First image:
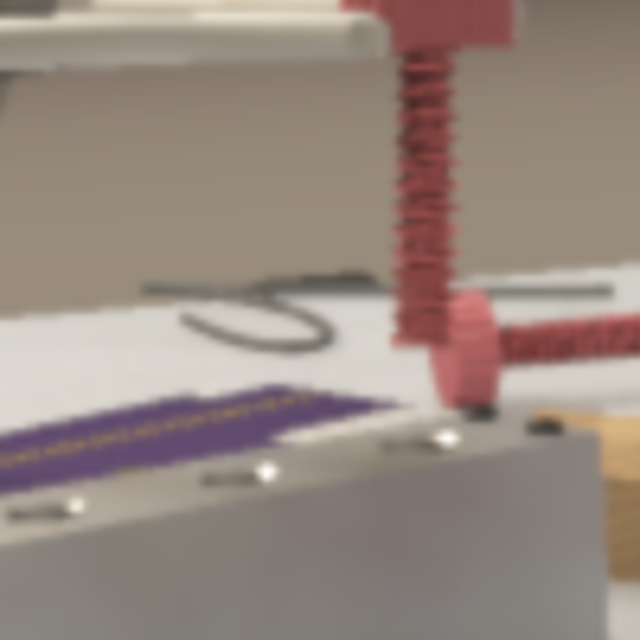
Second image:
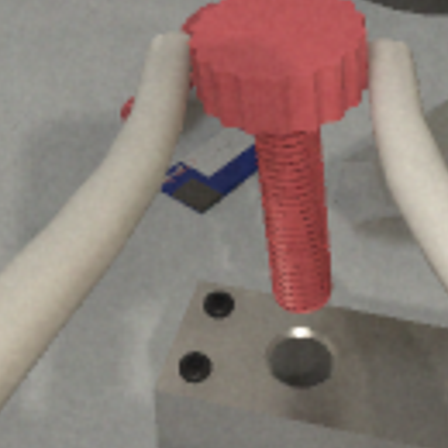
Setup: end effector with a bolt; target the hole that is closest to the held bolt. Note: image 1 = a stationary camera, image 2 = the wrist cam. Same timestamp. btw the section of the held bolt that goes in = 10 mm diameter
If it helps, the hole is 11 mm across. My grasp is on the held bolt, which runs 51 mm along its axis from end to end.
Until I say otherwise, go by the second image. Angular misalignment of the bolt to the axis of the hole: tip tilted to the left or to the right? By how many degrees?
Right, 6 degrees
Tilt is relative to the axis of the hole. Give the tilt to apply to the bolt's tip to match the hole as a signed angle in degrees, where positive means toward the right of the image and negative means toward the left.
-6°
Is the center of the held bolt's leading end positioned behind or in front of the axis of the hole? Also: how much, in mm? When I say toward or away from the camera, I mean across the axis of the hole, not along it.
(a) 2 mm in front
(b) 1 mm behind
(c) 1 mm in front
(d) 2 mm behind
d
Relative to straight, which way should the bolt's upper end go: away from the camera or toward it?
Its upper end should go away from the camera.
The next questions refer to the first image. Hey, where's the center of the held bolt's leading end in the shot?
(423, 347)
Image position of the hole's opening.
(416, 442)
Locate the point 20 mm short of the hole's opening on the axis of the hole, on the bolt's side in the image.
(410, 305)
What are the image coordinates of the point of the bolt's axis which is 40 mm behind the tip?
(425, 65)
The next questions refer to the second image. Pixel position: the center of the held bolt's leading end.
(302, 291)
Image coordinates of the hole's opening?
(301, 357)
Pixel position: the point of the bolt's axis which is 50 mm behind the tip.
(277, 36)
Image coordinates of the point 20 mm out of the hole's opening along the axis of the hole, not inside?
(306, 274)
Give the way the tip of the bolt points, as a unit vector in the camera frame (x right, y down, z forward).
[0.08, 0.82, 0.56]
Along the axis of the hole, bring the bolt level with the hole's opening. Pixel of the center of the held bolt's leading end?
(299, 349)
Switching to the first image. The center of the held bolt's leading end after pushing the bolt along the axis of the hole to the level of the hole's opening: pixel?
(428, 443)
